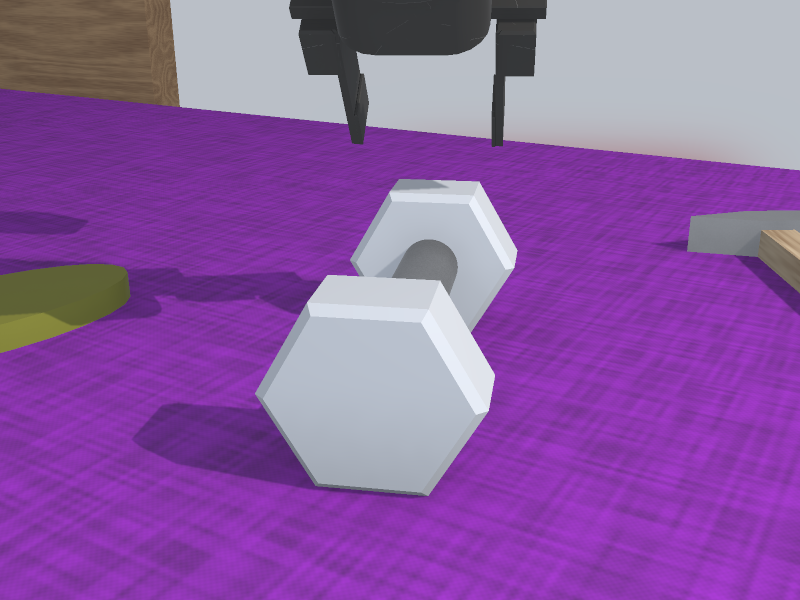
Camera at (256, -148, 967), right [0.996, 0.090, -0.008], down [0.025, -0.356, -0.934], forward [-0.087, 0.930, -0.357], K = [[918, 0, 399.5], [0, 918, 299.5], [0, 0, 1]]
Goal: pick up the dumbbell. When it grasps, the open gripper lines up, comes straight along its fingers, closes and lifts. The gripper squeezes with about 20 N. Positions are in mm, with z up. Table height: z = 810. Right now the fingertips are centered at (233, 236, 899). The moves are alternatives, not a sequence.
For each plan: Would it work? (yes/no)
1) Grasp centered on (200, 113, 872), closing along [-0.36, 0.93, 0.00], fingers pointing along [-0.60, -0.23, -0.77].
no
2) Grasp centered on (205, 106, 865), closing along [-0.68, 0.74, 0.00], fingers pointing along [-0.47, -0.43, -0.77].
no
